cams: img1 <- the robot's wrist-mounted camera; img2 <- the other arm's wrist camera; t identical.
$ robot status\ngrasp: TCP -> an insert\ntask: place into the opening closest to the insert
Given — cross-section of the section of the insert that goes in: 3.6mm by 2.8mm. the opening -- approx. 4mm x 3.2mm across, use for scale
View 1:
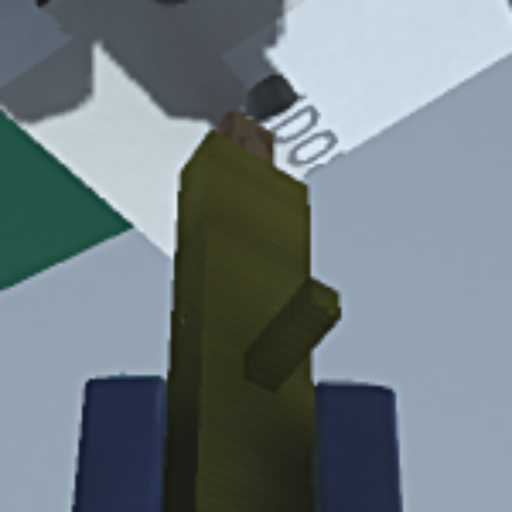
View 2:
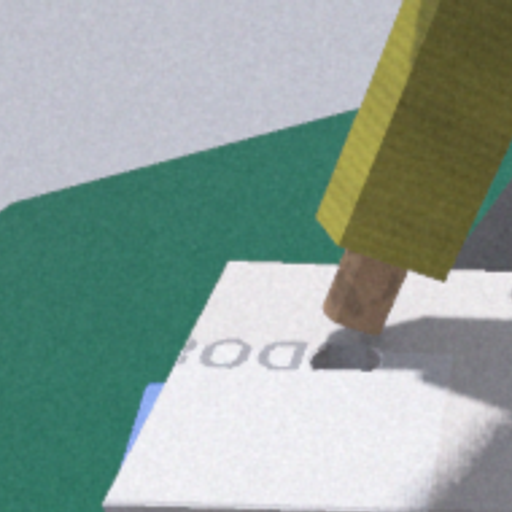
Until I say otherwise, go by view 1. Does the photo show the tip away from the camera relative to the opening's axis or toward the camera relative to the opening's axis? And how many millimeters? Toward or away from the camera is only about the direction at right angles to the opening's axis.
0 mm
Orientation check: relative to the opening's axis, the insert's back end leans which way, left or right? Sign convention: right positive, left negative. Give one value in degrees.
-14
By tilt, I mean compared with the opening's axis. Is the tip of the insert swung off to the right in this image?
Yes.
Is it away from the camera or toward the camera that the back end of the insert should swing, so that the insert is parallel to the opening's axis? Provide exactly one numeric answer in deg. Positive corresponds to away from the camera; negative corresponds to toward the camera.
25
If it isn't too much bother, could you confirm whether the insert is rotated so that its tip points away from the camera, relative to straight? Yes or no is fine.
Yes
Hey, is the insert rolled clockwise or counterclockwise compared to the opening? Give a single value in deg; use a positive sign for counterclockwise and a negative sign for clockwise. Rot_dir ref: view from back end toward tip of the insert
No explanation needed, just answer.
29
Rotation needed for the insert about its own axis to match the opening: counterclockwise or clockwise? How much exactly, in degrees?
clockwise, 29°
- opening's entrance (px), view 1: [274, 98]
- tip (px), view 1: [245, 133]
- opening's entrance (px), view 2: [345, 358]
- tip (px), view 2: [350, 321]
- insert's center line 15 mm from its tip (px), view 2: [460, 69]
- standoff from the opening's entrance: 1 mm
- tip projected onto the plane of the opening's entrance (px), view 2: [352, 338]
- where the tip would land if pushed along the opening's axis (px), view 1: [239, 119]
